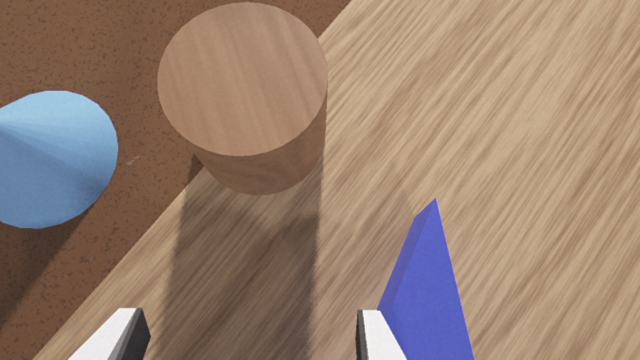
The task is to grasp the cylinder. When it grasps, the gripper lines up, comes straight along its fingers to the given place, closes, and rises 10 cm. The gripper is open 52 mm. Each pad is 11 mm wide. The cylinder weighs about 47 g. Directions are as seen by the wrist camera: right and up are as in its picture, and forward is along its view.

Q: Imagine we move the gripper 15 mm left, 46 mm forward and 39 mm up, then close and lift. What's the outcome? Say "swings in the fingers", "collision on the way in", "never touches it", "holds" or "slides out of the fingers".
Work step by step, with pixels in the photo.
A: Open fingertips: [155, 169] and [304, 170]
Their height above the table: 6 mm
Way in: a finger hits the cylinder at [304, 165].
Answer: collision on the way in
